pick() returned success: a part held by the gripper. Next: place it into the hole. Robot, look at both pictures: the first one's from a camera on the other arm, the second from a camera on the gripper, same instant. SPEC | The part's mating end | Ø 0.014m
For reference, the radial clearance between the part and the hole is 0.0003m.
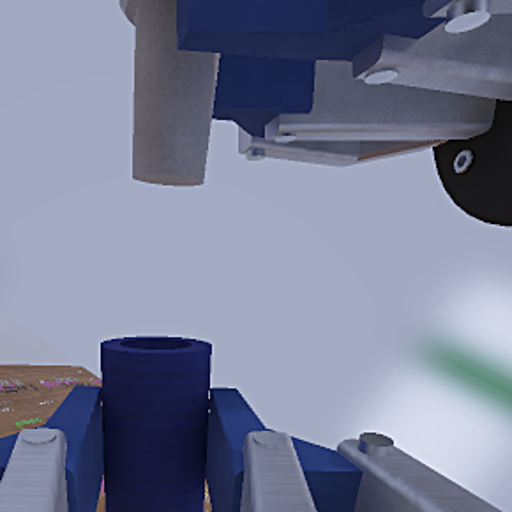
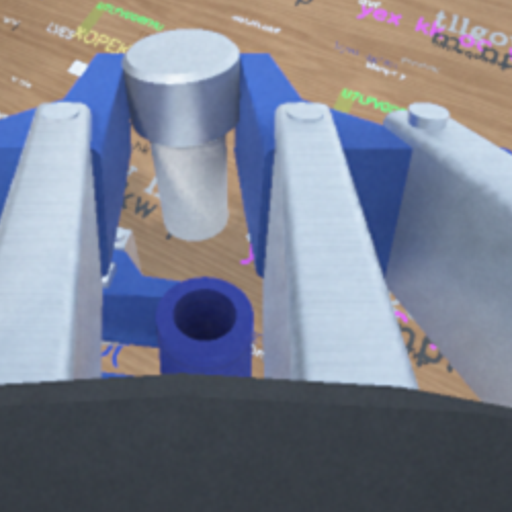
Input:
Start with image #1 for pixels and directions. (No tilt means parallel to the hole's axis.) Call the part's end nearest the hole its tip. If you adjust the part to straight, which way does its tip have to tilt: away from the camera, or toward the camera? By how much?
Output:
Toward the camera, 2 degrees
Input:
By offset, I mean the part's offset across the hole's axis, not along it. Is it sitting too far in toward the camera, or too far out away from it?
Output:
Too far in toward the camera
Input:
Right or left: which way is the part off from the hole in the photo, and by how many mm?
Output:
Right, 1.9 mm
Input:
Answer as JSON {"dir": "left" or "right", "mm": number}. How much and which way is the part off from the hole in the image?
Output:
{"dir": "right", "mm": 1.9}
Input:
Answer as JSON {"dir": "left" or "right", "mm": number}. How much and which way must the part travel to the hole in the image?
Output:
{"dir": "left", "mm": 1.9}
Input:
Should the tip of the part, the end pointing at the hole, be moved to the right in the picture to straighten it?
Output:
Yes
